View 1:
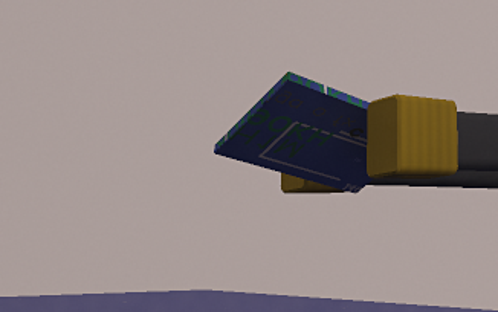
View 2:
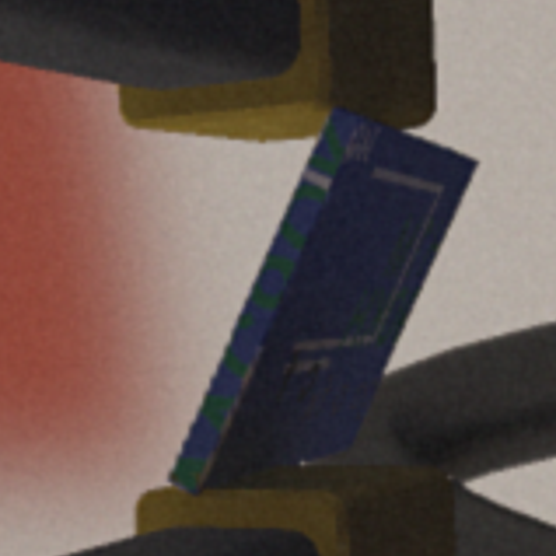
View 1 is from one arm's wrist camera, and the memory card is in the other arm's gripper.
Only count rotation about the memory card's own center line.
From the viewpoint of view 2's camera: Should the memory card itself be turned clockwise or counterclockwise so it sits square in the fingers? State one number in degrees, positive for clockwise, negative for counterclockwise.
-27
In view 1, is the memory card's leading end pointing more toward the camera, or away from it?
Toward
